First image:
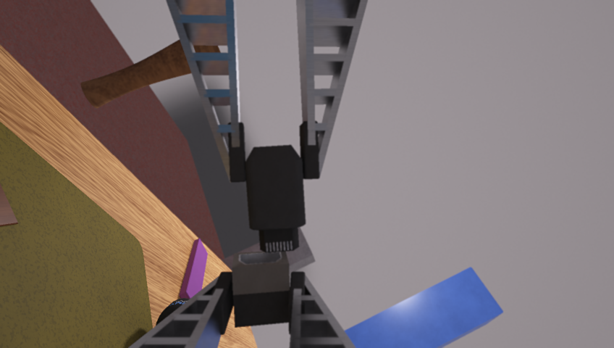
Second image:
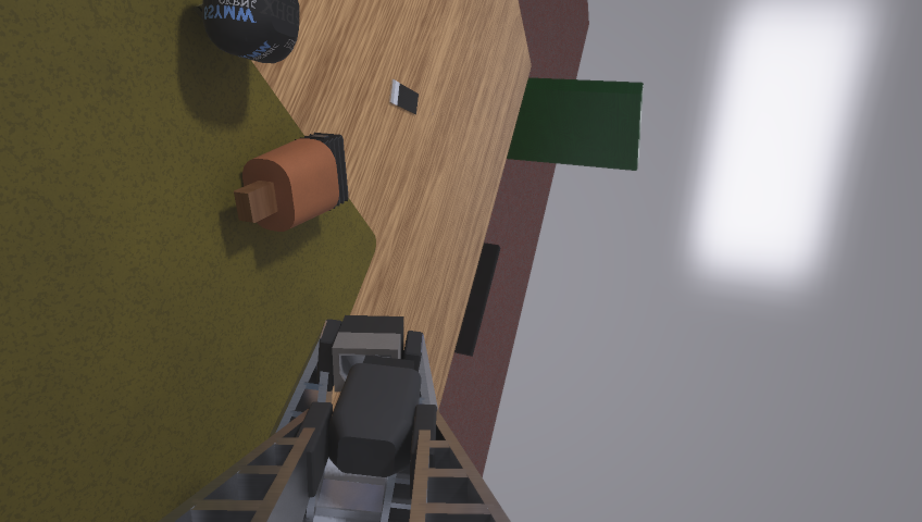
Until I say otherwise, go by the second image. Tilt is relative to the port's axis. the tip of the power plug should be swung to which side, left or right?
left
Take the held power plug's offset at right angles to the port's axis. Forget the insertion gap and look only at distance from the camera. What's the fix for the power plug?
Move it away from the camera.
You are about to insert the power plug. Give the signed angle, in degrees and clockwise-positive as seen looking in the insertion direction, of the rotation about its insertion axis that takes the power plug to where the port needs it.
-5°
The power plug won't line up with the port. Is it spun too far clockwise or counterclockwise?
It's spun 5° too far clockwise.
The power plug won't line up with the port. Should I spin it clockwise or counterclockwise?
Spin it 5° counterclockwise.
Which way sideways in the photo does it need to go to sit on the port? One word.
left
